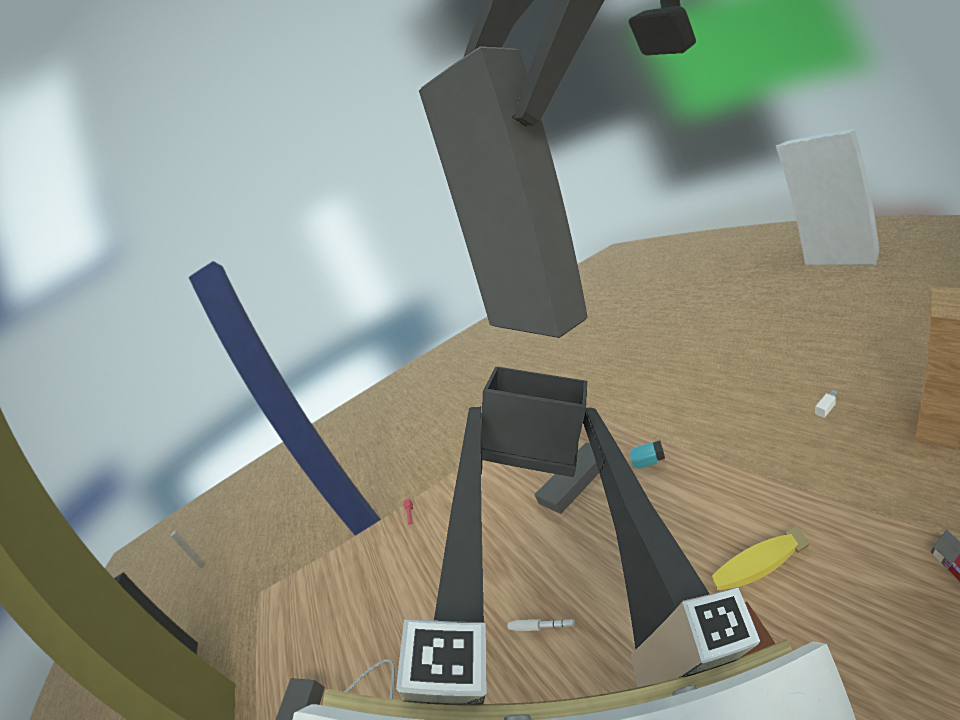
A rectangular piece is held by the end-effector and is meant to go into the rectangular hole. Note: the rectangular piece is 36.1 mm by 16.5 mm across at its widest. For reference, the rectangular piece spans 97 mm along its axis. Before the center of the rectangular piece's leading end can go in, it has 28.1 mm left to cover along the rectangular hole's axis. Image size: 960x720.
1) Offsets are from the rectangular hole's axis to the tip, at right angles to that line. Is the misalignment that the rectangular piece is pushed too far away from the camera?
No

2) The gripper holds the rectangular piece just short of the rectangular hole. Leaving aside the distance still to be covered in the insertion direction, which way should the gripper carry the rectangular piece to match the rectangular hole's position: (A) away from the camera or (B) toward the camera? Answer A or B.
A

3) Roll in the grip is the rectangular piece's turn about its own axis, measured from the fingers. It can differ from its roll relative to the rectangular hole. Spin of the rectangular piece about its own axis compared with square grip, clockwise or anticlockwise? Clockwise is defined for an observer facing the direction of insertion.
anticlockwise

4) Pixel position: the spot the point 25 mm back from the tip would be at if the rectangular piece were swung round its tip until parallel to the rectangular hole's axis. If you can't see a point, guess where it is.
x=542, y=258

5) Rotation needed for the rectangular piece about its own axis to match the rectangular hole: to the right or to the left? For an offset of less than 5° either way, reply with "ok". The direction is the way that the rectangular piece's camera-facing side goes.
right

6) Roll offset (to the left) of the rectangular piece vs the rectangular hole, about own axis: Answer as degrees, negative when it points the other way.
35

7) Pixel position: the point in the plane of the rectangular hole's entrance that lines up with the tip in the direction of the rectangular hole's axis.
x=529, y=388

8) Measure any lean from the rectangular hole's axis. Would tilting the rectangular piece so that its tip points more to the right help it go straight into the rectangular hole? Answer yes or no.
no

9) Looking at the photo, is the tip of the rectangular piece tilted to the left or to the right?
To the right.

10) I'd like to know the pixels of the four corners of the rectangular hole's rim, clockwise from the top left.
x=498, y=367, x=583, y=381, x=582, y=404, x=487, y=388

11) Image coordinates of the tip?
x=536, y=323

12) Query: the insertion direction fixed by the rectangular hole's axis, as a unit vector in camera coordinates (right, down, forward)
[-0.03, 0.89, 0.46]

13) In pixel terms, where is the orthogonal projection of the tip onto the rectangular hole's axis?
x=545, y=321

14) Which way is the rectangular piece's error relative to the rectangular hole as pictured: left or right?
Left

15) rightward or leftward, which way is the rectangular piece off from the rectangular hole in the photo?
leftward

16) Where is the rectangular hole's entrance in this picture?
x=537, y=385

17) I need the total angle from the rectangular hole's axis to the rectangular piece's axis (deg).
18
